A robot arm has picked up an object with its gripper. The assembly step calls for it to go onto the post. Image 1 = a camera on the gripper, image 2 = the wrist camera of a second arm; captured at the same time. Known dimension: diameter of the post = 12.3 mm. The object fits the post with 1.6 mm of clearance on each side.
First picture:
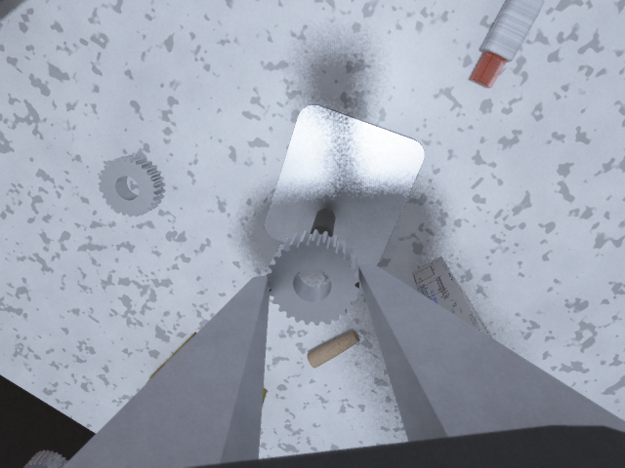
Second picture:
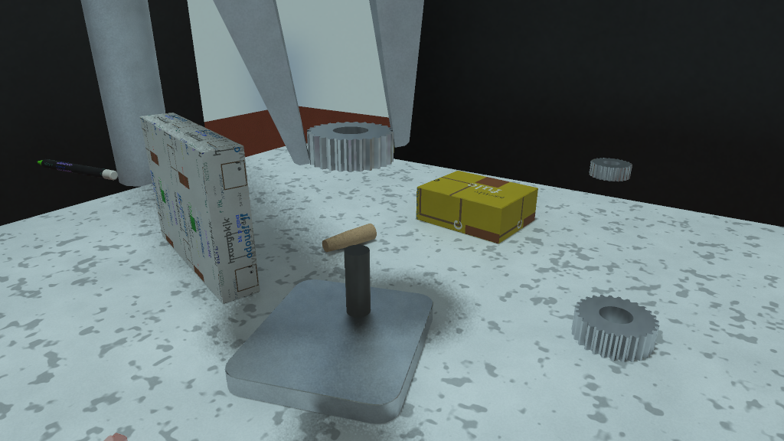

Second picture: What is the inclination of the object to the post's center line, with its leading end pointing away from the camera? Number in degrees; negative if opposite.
0
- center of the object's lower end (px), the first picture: (315, 271)
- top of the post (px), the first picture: (321, 236)
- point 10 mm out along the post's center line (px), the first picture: (319, 242)
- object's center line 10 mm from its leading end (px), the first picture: (313, 281)
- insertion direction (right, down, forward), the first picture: [0.10, -0.33, 0.94]
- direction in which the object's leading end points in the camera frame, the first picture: [0.11, -0.33, 0.94]
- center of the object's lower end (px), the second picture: (351, 159)
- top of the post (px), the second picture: (356, 250)
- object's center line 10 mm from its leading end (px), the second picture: (350, 137)
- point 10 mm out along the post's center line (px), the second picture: (356, 231)
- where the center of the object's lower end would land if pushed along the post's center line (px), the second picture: (354, 250)
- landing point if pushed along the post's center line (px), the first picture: (323, 236)
